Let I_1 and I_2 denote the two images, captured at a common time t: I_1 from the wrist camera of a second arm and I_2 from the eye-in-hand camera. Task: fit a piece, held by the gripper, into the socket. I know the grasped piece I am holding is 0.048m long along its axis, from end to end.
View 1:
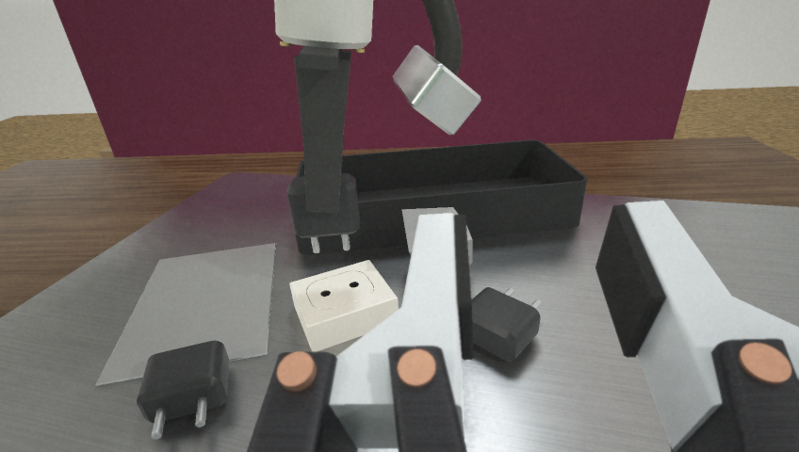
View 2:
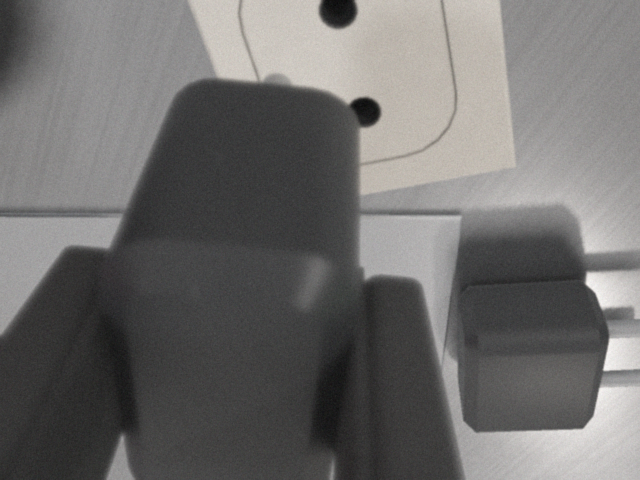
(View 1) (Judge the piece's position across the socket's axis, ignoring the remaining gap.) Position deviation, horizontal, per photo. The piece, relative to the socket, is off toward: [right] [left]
Left
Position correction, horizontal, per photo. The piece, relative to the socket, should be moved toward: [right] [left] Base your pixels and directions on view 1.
Right
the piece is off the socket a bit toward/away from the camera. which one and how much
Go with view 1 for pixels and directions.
away, 11.0 mm
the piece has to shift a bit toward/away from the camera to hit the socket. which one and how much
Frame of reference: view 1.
toward, 11.0 mm
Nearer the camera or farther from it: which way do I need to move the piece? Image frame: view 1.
Nearer the camera.
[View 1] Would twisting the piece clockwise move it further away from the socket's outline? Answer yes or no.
Yes
